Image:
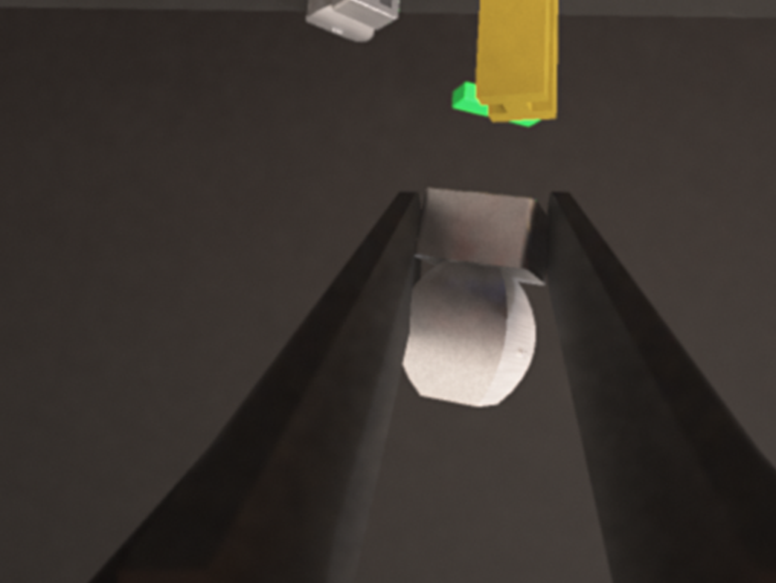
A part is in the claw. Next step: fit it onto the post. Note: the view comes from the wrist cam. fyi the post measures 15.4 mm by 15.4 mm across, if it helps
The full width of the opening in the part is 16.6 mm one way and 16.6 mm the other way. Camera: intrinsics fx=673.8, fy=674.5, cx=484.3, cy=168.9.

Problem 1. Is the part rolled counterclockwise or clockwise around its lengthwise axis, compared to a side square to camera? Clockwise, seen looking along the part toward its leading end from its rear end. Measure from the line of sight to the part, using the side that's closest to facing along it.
counterclockwise

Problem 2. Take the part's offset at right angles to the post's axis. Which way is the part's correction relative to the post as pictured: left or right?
Right

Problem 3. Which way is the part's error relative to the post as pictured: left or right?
Left

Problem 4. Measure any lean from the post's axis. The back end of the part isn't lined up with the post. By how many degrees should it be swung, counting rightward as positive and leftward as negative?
+7°

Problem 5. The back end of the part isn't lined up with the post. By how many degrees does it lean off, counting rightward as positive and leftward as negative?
-7°

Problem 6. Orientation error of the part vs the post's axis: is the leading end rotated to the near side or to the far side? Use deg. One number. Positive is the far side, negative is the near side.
-2

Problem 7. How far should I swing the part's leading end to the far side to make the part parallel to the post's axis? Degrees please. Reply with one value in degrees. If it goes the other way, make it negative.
2

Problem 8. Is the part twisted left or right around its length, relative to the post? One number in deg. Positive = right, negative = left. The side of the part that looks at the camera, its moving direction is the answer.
1

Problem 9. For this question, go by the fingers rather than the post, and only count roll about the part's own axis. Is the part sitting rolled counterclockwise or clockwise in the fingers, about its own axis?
counterclockwise

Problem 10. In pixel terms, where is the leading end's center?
[492, 206]

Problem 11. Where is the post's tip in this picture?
[516, 107]

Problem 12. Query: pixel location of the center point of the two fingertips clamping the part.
[484, 231]

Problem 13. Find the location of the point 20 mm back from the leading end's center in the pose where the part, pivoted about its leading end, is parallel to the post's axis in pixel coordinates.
[488, 298]

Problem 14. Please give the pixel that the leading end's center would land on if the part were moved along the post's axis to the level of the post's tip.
[496, 109]
